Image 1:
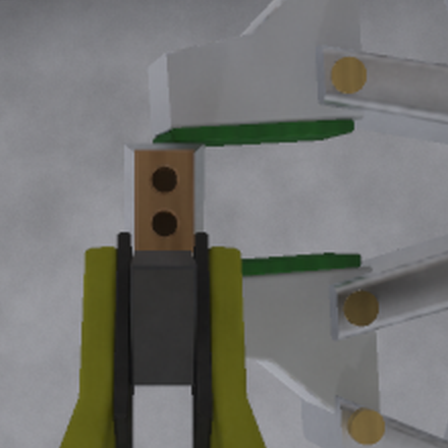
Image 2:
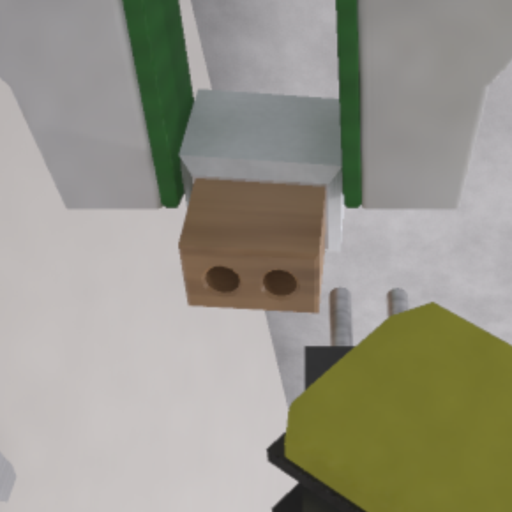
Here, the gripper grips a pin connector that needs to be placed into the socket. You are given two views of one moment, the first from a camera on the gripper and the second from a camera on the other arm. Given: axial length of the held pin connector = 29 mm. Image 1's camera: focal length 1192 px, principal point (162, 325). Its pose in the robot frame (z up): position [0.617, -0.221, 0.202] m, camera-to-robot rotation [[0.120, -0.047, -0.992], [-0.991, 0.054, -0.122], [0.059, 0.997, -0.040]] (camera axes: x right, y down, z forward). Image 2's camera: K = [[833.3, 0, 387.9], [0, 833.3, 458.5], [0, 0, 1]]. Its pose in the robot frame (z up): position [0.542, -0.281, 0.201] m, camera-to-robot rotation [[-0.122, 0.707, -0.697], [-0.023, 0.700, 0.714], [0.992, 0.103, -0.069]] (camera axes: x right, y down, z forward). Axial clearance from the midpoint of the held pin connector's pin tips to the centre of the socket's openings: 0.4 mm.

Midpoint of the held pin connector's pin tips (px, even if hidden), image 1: (161, 292)
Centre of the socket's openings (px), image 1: (164, 201)
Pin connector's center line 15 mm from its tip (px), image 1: (162, 307)
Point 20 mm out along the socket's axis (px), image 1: (165, 194)
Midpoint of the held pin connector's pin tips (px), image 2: (368, 296)
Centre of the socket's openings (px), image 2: (250, 283)
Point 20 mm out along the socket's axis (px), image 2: (220, 463)
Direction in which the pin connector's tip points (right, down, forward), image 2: [-0.05, -0.79, 0.60]
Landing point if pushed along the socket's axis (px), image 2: (368, 293)
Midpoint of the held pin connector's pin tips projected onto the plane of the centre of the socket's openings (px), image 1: (161, 292)
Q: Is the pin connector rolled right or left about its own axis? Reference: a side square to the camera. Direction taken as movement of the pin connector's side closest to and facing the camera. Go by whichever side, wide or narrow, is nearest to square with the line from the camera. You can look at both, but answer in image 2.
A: Right
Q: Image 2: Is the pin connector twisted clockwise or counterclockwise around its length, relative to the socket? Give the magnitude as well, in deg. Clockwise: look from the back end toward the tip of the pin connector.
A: 0°
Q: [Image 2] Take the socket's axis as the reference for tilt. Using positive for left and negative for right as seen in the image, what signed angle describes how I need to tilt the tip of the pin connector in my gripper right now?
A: -4°
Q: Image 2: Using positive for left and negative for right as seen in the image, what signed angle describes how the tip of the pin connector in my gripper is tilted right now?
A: 4°
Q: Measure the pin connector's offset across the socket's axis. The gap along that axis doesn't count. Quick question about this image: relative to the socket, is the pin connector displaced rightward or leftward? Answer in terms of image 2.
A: It's displaced rightward.
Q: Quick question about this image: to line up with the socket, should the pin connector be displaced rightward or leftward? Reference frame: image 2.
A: It should be displaced leftward.
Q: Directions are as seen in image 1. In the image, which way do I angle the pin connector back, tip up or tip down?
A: Tip down
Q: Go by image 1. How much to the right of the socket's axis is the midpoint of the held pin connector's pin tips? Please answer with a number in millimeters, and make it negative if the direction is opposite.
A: 0
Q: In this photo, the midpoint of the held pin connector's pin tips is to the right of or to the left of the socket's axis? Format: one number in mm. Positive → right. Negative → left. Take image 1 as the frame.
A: 0
